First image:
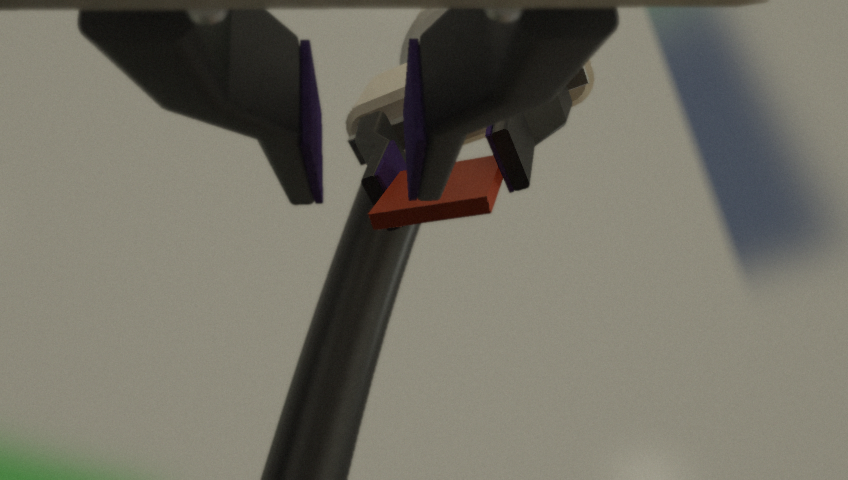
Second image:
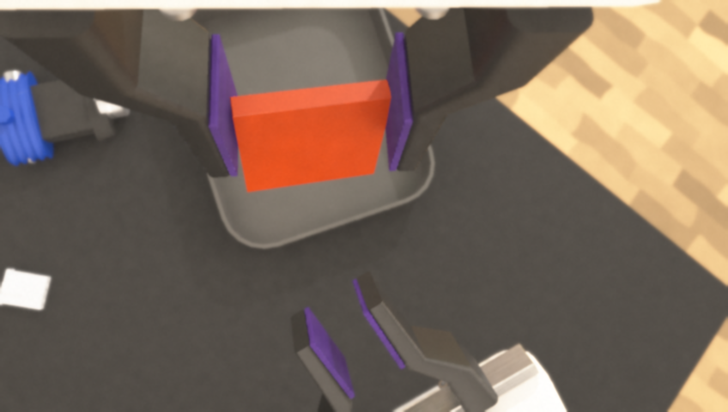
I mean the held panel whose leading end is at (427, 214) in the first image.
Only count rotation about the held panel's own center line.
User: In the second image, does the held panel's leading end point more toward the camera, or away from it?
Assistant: Away
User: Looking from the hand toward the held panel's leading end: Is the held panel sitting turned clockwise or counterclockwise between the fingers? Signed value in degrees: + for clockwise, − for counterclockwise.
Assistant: -8
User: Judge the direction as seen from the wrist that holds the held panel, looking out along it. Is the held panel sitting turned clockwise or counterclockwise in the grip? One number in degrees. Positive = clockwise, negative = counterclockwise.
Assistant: -8
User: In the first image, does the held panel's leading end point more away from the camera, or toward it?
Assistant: Toward
